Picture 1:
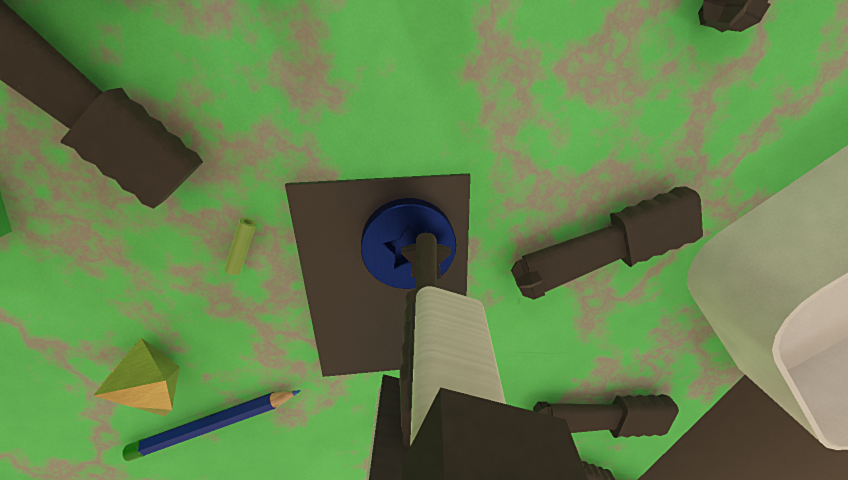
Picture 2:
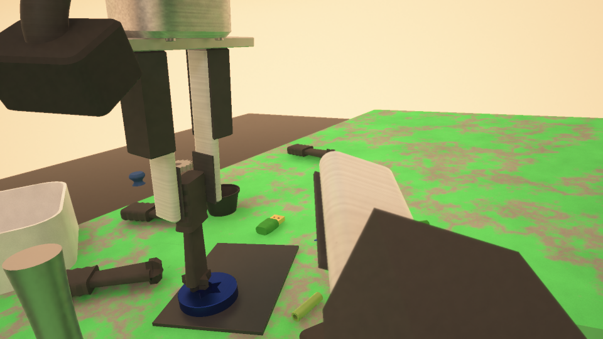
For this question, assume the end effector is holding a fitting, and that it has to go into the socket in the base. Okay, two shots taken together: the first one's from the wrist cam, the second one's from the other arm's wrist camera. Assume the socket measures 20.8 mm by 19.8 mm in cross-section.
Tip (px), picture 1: (426, 249)
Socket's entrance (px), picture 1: (409, 249)
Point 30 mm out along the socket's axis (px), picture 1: (414, 289)
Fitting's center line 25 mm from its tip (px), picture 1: (426, 281)
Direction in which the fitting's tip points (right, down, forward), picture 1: [0.00, -0.44, 0.90]
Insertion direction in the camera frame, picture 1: [-0.10, -0.45, 0.89]
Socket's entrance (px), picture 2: (207, 288)
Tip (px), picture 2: (198, 286)
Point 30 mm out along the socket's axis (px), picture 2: (200, 249)
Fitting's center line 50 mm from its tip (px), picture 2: (192, 221)
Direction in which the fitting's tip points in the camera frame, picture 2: [-0.02, 0.94, 0.34]
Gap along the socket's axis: 1 mm
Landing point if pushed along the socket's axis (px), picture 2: (198, 287)
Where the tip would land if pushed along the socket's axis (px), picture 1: (425, 248)
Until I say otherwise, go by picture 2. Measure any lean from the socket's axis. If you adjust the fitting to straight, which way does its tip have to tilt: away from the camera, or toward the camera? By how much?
Toward the camera, 4 degrees
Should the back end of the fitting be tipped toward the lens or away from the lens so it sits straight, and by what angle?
Away from the lens, 4°
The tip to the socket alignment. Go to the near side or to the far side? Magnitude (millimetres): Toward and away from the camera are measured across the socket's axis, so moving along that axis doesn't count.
Near side, 4 mm
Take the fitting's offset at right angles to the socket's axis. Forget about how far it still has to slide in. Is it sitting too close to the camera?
No
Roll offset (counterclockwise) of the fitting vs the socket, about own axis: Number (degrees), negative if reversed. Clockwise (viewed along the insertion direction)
-2
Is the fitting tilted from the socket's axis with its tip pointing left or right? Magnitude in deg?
Left, 5 deg
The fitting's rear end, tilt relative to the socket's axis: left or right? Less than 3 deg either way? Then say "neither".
Right
